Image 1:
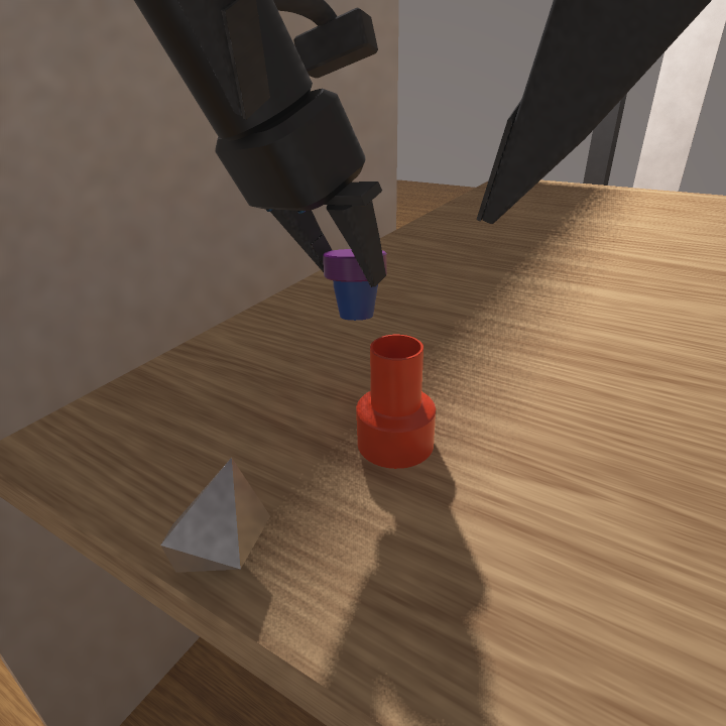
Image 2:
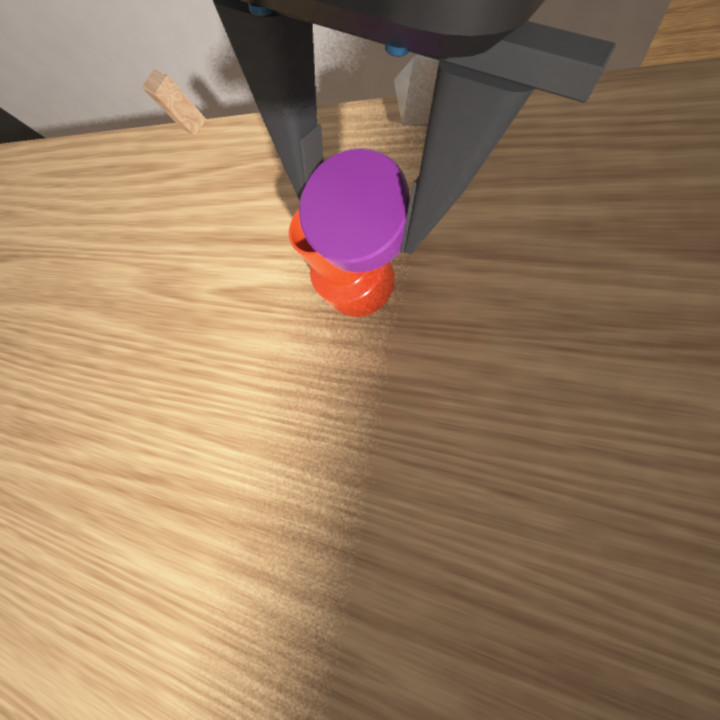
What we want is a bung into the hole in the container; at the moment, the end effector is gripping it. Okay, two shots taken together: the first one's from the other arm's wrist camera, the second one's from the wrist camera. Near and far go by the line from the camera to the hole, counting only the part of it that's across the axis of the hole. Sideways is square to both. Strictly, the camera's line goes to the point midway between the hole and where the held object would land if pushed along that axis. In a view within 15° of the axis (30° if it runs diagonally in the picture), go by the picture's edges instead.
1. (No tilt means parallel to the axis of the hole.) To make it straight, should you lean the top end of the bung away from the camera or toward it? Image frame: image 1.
toward
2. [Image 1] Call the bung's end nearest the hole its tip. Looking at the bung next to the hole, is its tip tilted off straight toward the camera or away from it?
Its tip is tilted off toward the camera.
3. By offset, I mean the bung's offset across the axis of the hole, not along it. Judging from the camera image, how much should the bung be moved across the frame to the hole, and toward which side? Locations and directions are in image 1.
26 mm toward the right
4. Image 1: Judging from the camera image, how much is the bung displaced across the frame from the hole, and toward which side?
26 mm toward the left
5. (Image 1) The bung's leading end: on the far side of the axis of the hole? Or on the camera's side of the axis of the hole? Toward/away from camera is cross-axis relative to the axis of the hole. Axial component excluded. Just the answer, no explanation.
far side
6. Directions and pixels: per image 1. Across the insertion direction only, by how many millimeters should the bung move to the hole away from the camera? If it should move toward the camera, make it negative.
-30 mm
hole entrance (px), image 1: (396, 346)
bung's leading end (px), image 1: (356, 316)
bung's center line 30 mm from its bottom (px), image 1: (355, 271)
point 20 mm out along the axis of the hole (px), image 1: (397, 317)
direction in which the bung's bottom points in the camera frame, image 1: [0.02, 0.95, 0.33]
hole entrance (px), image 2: (316, 226)
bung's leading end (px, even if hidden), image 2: (374, 244)
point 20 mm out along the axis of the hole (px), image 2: (298, 203)
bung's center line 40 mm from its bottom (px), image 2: (352, 206)
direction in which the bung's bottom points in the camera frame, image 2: [0.24, 0.01, 0.97]
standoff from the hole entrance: 7 mm
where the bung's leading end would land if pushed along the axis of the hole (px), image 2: (378, 251)
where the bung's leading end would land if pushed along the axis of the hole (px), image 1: (356, 325)
